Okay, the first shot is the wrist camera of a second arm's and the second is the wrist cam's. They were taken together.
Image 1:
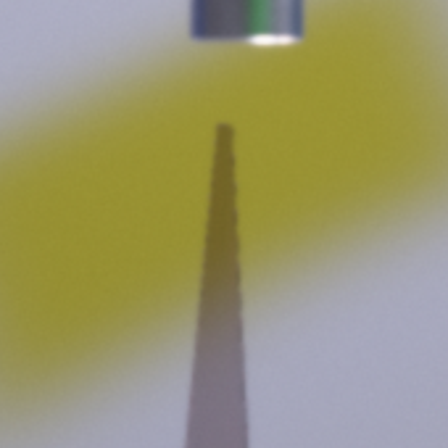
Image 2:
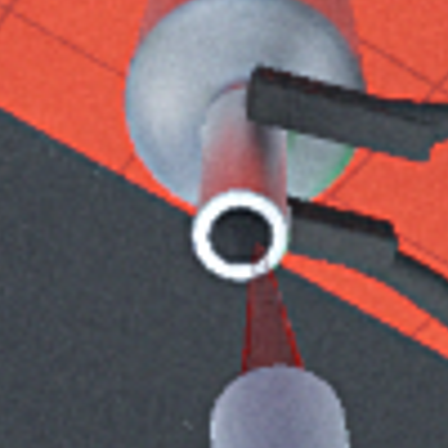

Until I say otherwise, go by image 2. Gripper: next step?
Tilt the grasped dispenser's tail end 3 deg to the left, pivoting on its tip. Move the grasped dispenser 2 mm to the left and 2 mm further from the camera. Then guide it straight in.
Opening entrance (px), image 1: [247, 41]
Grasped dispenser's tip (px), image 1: [224, 124]
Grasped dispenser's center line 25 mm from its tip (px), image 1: [218, 386]
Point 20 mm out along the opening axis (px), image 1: [245, 239]
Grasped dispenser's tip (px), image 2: [259, 250]
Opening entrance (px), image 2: [240, 236]
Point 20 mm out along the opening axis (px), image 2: [237, 302]
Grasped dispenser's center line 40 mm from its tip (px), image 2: [275, 406]
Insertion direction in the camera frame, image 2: [-0.02, -0.37, 0.93]
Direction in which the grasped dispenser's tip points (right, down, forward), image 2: [-0.07, -0.37, 0.93]
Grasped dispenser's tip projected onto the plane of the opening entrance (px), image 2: [259, 224]
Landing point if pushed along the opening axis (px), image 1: [225, 41]
